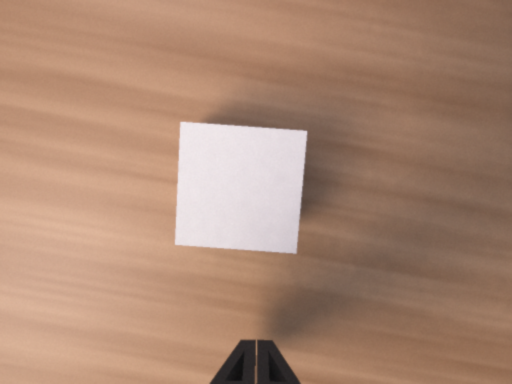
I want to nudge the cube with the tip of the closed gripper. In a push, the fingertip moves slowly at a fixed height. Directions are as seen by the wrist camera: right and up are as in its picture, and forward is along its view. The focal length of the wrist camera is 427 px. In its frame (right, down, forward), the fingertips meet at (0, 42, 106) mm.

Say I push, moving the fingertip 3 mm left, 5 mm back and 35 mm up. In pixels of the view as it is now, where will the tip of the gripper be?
(244, 219)

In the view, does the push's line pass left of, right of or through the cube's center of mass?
Through it

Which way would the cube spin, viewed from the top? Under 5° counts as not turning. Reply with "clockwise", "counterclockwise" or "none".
none

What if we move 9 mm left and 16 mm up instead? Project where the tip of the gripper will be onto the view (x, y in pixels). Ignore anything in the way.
(220, 292)

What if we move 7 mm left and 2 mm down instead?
(228, 365)
